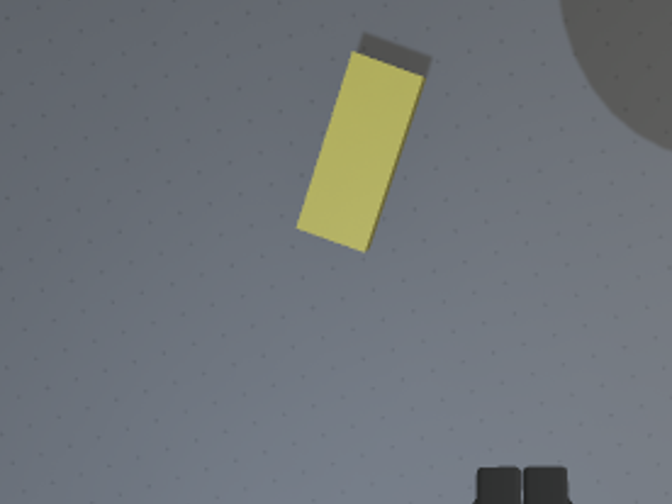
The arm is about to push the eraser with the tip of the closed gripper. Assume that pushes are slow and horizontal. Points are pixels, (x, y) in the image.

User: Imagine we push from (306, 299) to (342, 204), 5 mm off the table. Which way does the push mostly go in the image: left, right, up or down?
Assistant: up

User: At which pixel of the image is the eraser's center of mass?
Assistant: (361, 153)

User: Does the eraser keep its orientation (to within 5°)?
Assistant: Yes
